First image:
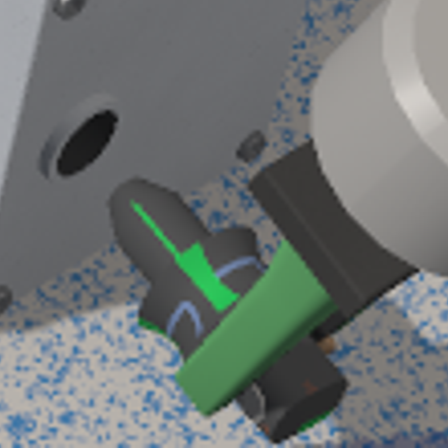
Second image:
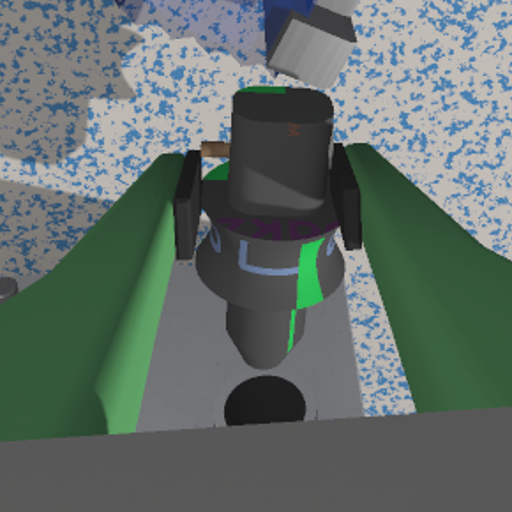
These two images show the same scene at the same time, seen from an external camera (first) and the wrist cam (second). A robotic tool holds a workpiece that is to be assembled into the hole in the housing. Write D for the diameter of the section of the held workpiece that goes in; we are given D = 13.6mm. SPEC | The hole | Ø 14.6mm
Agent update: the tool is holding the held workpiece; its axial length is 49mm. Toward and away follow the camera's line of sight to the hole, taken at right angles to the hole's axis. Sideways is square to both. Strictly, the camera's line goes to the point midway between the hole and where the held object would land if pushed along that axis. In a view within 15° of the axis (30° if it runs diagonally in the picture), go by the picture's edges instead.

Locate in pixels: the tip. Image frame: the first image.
[124, 192]
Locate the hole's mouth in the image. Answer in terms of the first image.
[87, 143]
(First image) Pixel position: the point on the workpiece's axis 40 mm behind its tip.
[274, 369]
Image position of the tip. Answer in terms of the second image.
[262, 354]
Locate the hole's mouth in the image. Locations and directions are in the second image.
[265, 408]
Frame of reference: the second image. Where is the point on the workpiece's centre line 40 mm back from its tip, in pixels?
[279, 154]
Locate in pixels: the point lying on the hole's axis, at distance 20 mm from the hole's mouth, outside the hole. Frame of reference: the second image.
[260, 324]
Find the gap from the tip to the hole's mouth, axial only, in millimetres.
10.0 mm
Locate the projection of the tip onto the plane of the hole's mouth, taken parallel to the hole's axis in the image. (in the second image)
[264, 394]
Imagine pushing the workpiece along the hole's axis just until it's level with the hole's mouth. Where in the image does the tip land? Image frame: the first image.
[83, 155]
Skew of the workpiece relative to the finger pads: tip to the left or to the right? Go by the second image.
left
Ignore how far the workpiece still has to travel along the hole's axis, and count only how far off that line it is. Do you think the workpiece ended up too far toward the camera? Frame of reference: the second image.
No
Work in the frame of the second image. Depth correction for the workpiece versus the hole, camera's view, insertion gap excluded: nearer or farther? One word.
nearer
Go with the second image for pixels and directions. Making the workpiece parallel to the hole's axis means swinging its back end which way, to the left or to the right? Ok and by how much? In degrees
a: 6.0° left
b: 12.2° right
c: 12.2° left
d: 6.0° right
a
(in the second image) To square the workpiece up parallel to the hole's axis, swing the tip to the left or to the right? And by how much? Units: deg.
right, 6.0°
